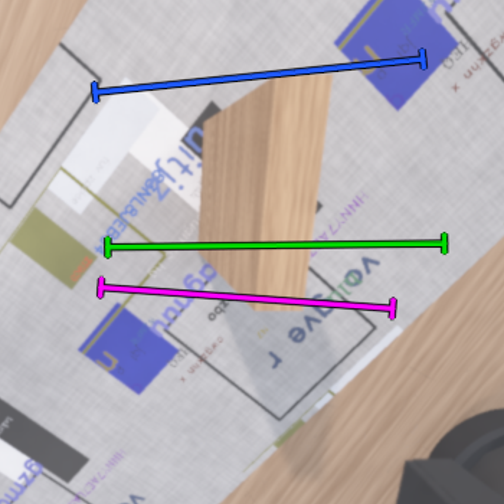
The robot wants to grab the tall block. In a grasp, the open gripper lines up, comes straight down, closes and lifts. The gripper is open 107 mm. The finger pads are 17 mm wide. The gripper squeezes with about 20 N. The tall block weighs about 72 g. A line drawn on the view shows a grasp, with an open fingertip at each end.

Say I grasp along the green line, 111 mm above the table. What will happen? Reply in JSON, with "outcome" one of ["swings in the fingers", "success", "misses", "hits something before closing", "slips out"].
{"outcome": "success"}
